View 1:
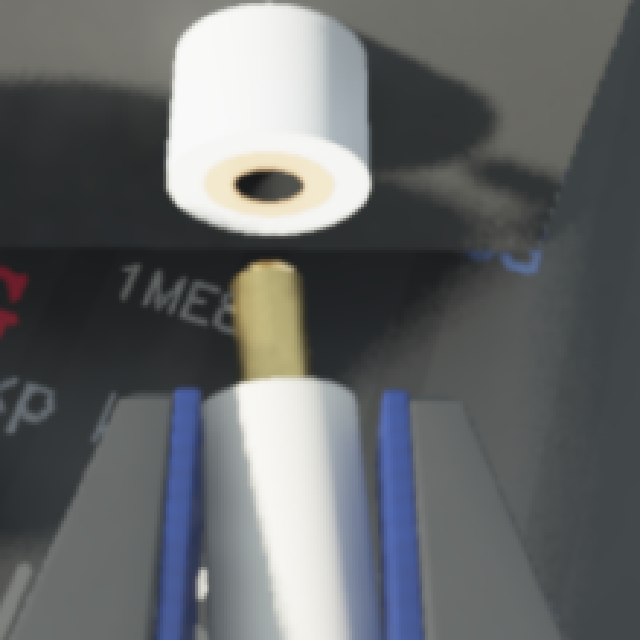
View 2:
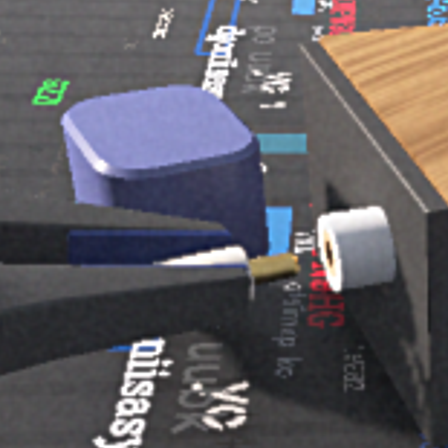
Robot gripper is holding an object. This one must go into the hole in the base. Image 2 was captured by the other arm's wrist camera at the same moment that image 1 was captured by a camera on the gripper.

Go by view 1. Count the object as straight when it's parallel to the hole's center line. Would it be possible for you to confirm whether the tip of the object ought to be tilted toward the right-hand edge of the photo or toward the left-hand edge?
It ought to be tilted toward the right-hand edge.
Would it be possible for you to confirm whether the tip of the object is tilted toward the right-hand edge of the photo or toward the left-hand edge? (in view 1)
It is tilted toward the left-hand edge.
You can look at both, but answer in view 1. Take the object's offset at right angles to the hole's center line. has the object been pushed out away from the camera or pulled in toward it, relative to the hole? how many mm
pushed out away from the camera, 1.1 mm
